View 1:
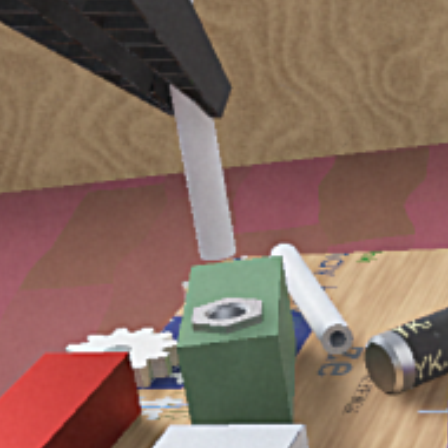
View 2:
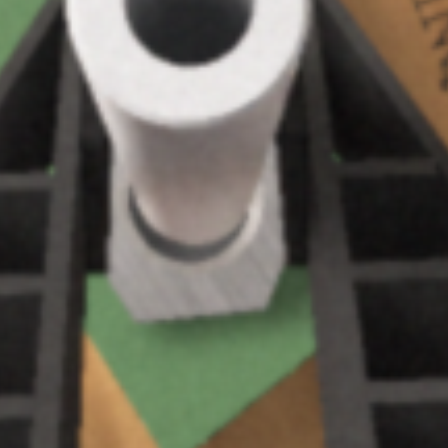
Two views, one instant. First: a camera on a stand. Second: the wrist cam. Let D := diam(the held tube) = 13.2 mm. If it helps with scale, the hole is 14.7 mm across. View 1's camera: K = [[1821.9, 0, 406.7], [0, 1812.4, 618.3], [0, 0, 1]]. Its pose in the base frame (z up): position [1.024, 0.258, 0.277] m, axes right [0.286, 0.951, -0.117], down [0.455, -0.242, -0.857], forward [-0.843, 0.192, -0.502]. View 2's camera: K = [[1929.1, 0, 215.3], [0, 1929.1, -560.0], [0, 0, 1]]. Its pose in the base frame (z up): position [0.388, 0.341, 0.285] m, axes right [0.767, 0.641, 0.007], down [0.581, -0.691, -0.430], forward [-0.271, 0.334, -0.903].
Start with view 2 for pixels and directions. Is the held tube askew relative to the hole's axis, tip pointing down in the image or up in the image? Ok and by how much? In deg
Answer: 0°
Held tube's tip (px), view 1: (218, 254)
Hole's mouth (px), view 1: (227, 311)
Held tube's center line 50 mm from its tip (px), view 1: (194, 119)
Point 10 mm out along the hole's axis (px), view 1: (222, 286)
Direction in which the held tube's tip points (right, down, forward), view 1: [0.12, 0.86, 0.50]
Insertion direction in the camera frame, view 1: [0.12, 0.86, 0.50]
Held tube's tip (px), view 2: (195, 177)
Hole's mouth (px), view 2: (189, 195)
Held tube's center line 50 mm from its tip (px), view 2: (193, 126)
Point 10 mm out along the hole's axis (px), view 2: (189, 188)
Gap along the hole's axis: 22.4 mm
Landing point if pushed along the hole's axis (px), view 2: (195, 194)
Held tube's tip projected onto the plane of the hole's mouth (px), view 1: (228, 311)
